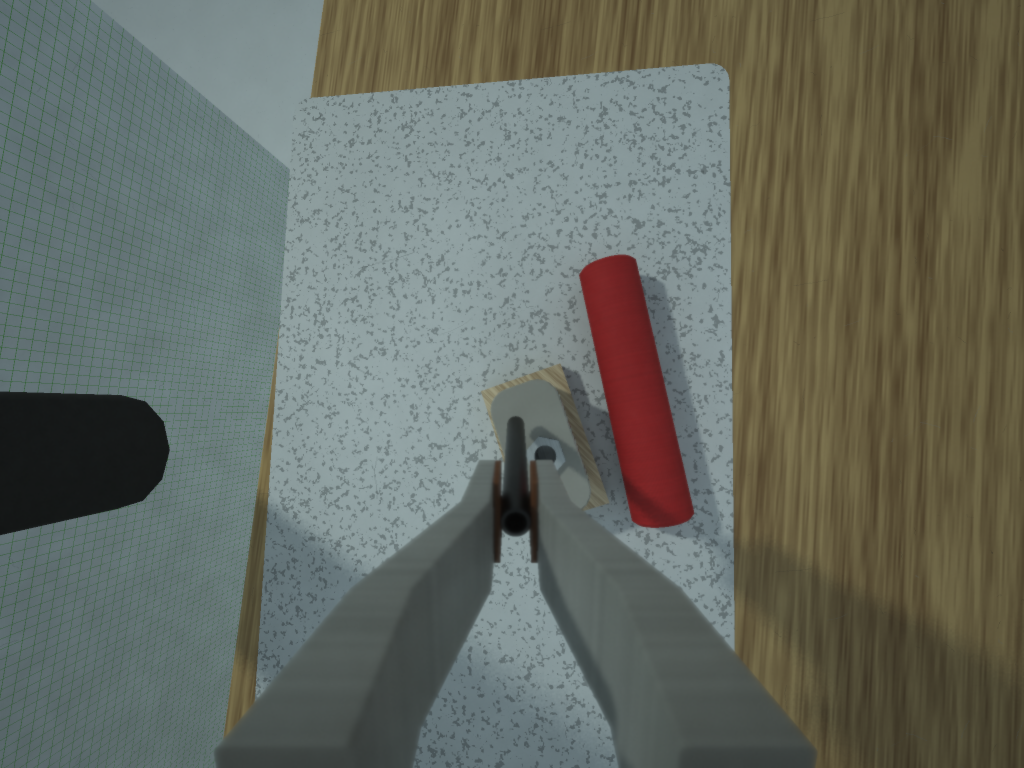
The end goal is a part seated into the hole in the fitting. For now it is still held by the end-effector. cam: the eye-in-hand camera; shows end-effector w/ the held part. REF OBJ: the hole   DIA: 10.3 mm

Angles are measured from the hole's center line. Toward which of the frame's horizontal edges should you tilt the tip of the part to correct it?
Toward the bottom edge
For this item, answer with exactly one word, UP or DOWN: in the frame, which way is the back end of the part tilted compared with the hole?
DOWN
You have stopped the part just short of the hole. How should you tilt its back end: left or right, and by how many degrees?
Left, 8°
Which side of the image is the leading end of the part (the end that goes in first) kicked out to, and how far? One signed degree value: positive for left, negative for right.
8°
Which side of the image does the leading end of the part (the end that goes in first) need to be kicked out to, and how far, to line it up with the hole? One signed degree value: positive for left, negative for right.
-8°
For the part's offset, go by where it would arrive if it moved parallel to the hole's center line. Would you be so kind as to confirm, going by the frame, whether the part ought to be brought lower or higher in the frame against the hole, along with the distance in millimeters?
Lower, 15.1 mm
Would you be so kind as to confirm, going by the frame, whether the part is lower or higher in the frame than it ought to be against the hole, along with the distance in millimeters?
Higher, 15.1 mm
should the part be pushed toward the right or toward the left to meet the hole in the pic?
toward the right
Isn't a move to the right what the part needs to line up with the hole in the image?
Yes
